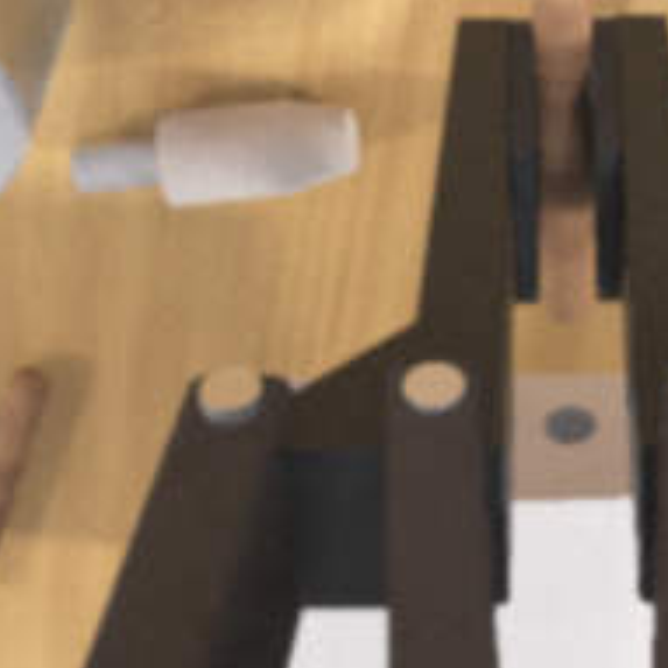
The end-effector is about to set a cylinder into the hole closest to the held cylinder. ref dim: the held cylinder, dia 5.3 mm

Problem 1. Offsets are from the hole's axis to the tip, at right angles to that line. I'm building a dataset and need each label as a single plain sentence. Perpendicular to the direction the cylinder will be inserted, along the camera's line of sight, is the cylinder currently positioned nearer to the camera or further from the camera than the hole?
It is positioned further from the camera.
